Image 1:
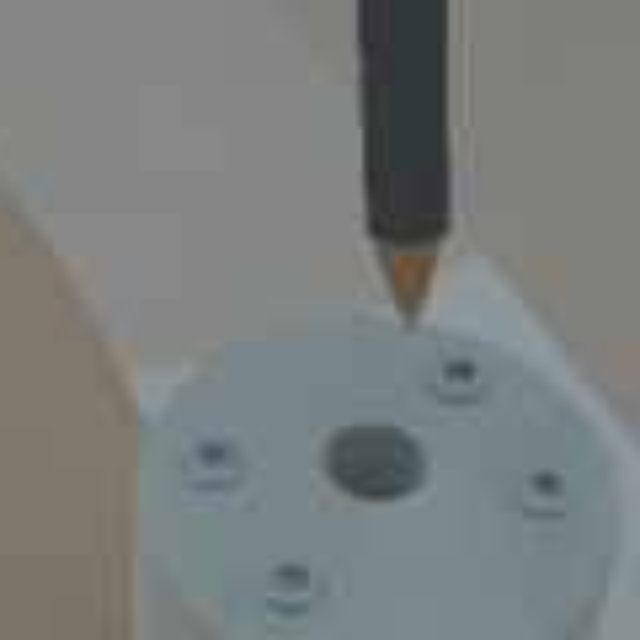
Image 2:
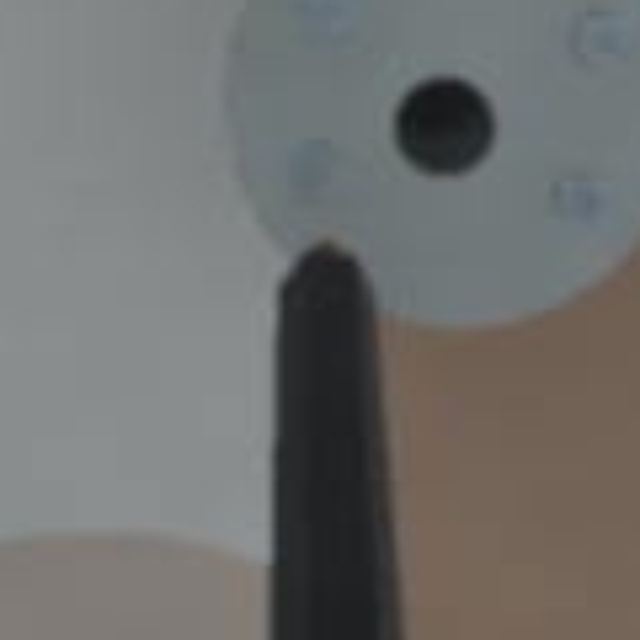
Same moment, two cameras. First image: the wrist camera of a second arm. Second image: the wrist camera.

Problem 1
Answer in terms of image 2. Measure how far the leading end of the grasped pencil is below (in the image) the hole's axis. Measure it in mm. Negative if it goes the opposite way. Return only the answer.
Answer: +11.7

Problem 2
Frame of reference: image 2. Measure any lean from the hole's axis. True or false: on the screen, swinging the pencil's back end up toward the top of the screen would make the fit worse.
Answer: False

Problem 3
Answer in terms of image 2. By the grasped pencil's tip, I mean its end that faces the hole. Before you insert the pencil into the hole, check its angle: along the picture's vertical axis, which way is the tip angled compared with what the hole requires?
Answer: Up
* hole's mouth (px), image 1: (374, 461)
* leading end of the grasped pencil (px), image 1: (410, 334)
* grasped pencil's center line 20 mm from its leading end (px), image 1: (406, 175)
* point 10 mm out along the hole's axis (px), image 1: (383, 393)
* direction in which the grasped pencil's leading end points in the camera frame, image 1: [0.11, 0.76, 0.64]
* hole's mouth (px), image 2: (444, 127)
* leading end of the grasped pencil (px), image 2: (324, 240)
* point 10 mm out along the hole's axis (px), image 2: (448, 140)
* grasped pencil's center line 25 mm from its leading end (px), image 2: (327, 332)
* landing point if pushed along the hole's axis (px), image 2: (324, 238)
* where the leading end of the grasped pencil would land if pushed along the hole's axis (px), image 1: (409, 343)

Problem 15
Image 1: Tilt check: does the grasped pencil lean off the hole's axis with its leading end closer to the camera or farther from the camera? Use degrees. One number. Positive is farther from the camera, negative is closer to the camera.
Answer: -6

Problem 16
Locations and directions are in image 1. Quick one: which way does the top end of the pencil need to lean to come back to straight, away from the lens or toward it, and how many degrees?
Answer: Toward the lens, 6°
